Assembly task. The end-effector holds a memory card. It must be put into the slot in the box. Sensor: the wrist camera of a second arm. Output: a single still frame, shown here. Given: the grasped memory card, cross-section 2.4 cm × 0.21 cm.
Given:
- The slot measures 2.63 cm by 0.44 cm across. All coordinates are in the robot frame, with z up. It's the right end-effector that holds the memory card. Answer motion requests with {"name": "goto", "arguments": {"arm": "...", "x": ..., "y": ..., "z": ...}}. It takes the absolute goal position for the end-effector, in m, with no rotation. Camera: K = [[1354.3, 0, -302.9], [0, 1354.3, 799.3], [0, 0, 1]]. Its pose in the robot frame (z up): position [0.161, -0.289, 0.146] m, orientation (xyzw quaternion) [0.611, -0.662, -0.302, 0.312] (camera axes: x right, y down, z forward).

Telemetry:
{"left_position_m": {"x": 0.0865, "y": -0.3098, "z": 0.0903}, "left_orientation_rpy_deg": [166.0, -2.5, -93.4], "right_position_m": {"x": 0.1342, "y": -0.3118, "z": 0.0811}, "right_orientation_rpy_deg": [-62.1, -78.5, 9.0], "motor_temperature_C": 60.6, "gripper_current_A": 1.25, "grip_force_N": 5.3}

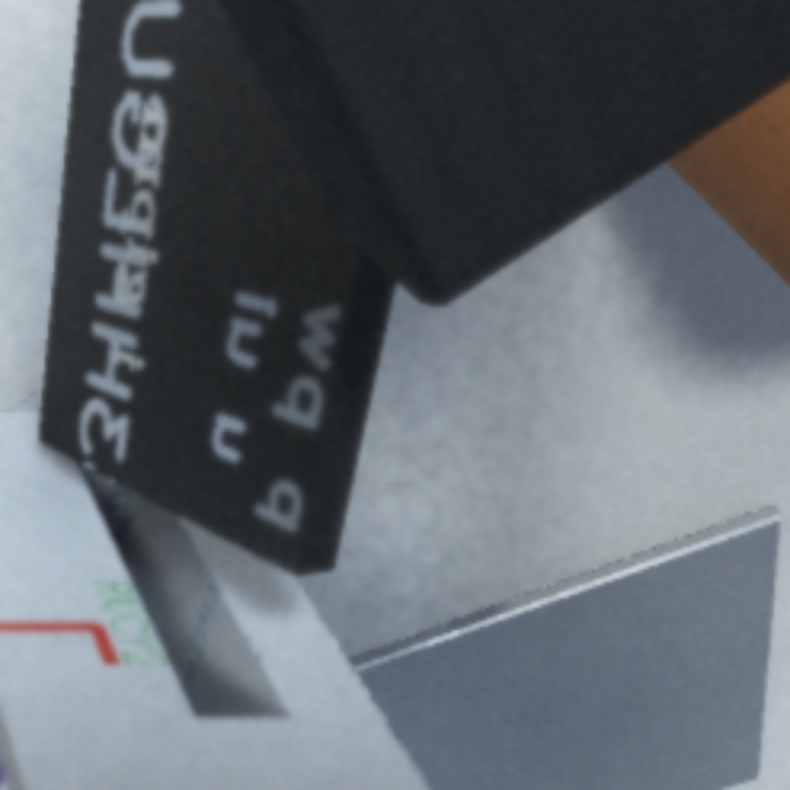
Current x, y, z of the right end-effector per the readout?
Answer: {"x": 0.1342, "y": -0.3118, "z": 0.0811}
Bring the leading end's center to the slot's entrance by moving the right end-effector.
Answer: {"name": "goto", "arguments": {"arm": "right", "x": 0.1318, "y": -0.3117, "z": 0.0839}}
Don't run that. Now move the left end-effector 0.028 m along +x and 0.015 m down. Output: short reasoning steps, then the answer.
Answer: Now at {"x": 0.0865, "y": -0.3098, "z": 0.0903}
Move by {"x": 0.0280, "y": 0.0000, "z": -0.0150}
x: 0.0865 + 0.0280 = 0.1145
y: -0.3098 + 0.0000 = -0.3098
z: 0.0903 - 0.0150 = 0.0753
=> {"name": "goto", "arguments": {"arm": "left", "x": 0.1145, "y": -0.3098, "z": 0.0753}}
